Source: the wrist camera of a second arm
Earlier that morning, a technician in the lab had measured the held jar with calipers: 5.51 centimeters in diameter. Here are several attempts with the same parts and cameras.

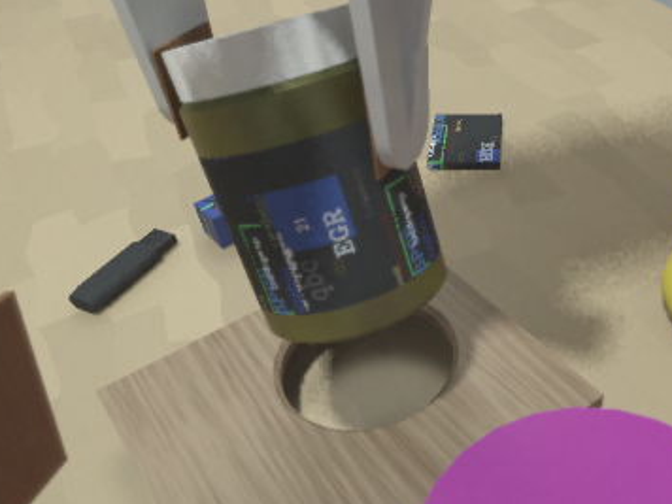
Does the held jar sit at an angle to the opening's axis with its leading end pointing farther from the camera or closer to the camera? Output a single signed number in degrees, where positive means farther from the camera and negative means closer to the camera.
-20

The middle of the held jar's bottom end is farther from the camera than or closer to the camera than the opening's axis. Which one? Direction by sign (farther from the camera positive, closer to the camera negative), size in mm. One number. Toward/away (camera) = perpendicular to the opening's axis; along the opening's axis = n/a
-7.8

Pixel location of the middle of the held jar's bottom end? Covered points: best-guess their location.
[360, 299]

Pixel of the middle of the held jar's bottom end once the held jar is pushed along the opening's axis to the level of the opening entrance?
[376, 371]

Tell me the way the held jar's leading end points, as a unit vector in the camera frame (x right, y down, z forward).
[0.23, 0.88, 0.42]

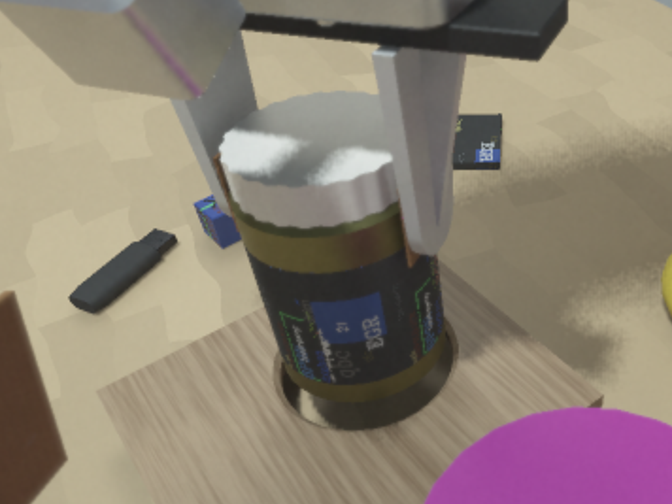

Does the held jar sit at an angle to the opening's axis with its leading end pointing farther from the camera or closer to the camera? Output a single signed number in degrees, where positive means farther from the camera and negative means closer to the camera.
-2

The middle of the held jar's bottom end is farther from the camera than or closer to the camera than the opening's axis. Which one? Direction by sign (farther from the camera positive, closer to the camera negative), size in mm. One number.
3.1

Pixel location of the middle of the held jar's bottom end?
[365, 344]

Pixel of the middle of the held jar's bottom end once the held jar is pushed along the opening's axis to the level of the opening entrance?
[367, 349]

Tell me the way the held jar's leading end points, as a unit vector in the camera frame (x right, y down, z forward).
[0.04, 0.75, 0.66]

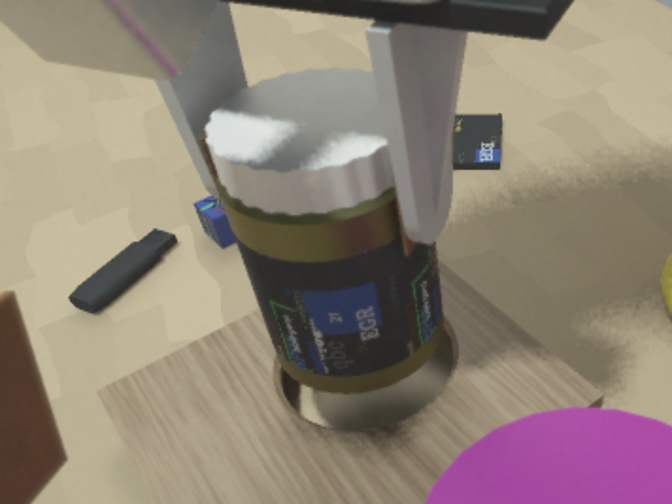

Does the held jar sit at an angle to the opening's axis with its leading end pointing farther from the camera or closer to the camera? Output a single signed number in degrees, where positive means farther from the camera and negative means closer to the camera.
0

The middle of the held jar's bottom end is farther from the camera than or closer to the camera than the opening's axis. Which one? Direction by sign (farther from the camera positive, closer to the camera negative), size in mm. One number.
0.0

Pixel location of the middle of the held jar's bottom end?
[361, 332]

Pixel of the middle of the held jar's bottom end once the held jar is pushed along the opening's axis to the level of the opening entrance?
[366, 355]

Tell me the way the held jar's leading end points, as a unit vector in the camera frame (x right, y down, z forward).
[0.04, 0.72, 0.69]

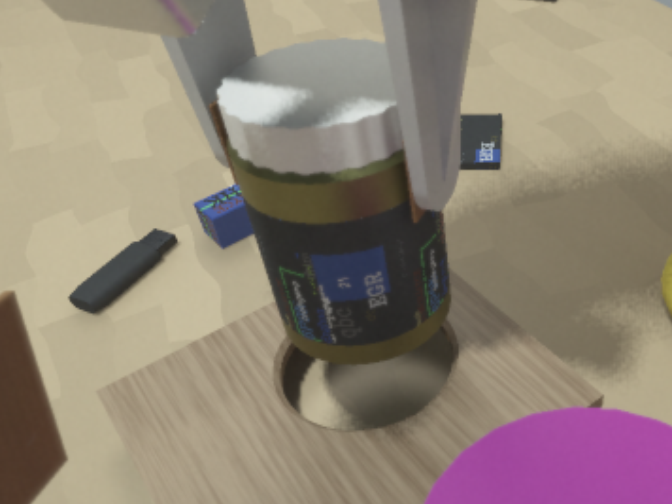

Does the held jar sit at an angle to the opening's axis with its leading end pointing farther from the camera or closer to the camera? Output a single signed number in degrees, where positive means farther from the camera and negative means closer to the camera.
-2

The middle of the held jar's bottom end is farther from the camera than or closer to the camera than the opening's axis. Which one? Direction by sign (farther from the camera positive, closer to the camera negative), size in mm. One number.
5.2

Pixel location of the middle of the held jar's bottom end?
[368, 307]

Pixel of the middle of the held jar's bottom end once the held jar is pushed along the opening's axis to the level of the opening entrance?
[375, 342]

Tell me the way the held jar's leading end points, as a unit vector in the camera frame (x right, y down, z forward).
[0.04, 0.74, 0.67]

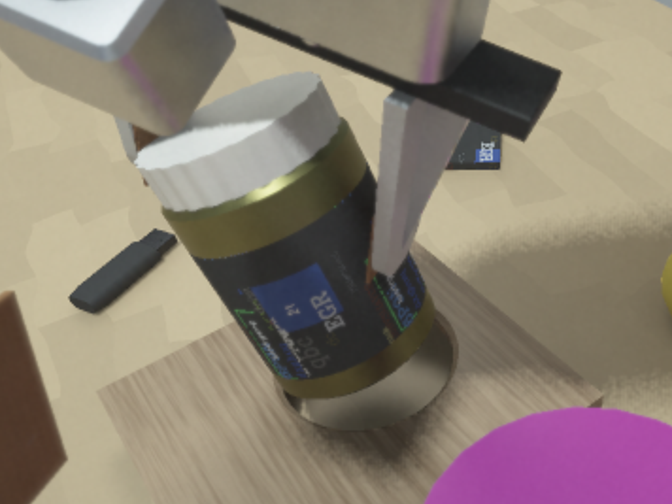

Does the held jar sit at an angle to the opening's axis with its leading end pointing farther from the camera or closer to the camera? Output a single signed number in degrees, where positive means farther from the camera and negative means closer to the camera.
-12

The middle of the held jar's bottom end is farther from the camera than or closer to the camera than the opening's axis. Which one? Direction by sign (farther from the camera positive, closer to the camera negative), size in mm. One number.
-4.8

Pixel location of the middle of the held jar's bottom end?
[357, 340]

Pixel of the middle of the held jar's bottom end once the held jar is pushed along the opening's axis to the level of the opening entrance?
[363, 367]

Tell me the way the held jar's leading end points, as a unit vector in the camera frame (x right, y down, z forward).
[0.33, 0.77, 0.55]

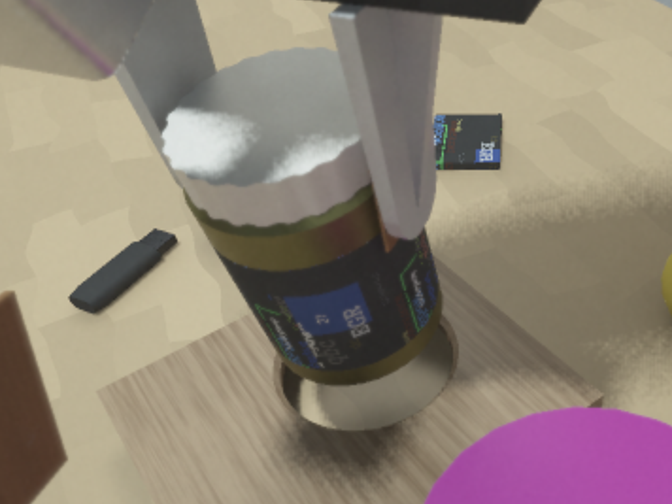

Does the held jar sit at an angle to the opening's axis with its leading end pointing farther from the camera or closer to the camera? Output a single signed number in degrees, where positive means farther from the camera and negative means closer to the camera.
6

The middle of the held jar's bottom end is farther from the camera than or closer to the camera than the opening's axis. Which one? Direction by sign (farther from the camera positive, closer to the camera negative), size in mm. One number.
-1.0

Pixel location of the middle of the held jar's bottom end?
[358, 315]

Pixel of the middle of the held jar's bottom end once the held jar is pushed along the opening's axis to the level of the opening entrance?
[368, 357]

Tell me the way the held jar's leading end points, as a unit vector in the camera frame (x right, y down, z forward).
[0.12, 0.62, 0.78]

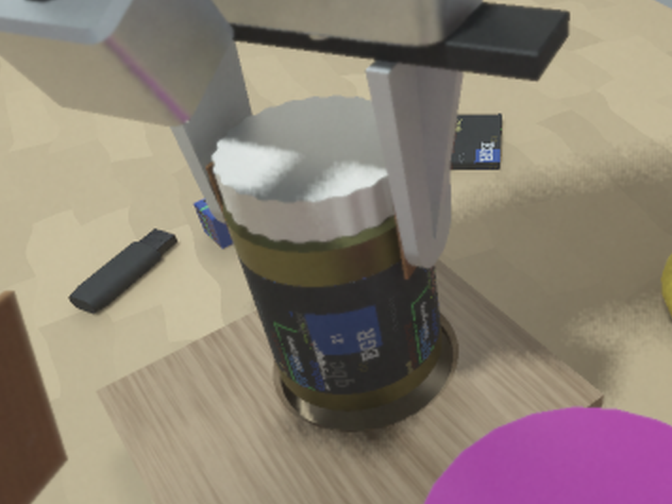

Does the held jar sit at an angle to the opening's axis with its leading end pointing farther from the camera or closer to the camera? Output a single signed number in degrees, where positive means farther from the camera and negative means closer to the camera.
0

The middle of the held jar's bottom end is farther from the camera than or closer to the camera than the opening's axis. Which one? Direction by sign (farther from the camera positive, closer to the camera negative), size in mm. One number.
0.7

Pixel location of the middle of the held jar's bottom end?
[361, 349]

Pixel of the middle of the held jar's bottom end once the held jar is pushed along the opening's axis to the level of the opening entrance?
[362, 355]

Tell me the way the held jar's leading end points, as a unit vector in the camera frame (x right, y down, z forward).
[0.03, 0.72, 0.69]

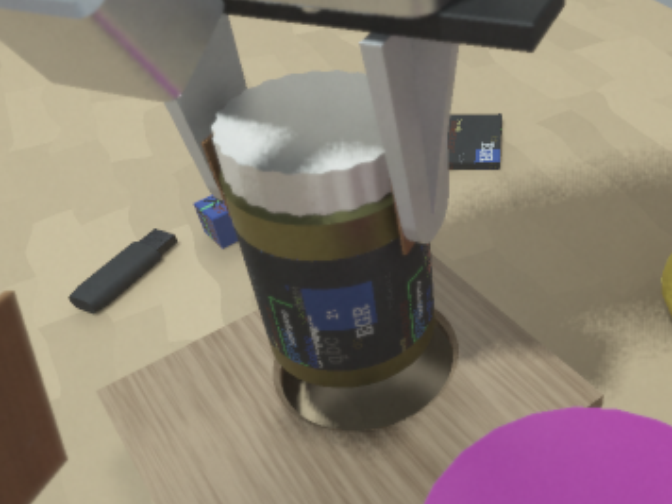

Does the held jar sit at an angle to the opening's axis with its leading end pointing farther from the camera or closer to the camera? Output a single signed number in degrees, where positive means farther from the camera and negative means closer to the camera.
1

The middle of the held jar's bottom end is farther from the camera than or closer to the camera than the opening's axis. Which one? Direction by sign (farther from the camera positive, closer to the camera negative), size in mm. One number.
6.2

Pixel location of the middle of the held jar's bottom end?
[353, 327]

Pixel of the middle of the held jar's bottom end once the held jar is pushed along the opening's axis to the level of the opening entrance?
[357, 344]

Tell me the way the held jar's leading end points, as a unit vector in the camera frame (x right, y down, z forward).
[-0.01, 0.72, 0.70]
